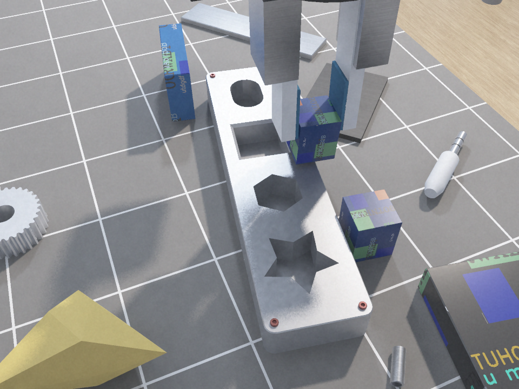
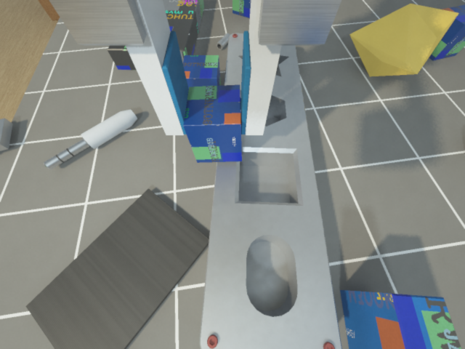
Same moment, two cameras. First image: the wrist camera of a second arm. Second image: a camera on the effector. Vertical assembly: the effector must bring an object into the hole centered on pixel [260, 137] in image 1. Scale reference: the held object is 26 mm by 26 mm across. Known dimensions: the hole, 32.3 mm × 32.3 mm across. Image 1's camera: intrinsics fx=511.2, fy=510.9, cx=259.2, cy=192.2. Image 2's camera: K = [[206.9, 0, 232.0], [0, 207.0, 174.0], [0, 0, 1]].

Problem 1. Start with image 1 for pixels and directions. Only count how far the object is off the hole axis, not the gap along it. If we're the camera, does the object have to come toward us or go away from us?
away from us
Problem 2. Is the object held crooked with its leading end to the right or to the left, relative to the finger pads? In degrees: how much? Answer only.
Left, 3°
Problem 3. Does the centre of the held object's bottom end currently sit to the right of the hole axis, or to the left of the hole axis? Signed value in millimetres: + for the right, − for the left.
32.5
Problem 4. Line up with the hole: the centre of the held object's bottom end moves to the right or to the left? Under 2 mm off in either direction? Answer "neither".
Left
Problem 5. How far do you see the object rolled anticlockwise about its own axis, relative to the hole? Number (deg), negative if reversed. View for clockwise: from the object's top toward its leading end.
3
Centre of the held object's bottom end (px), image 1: (309, 148)
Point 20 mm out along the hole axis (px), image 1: (260, 114)
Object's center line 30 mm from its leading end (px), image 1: (314, 112)
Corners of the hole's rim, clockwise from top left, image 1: (233, 125), (278, 119), (289, 150), (241, 157)
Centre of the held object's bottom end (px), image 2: (220, 144)
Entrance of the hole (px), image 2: (267, 174)
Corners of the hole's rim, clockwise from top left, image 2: (240, 149), (293, 151), (299, 202), (238, 199)
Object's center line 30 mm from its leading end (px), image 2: (213, 106)
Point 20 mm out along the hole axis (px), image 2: (273, 155)
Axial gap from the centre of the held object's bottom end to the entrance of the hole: 1.9 mm
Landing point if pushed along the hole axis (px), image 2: (220, 145)
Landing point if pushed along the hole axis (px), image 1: (308, 150)
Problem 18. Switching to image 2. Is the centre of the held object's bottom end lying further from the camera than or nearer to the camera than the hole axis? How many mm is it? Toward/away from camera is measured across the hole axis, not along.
Further, 17.9 mm
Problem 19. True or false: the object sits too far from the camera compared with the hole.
True
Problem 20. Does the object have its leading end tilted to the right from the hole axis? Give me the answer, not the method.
Yes
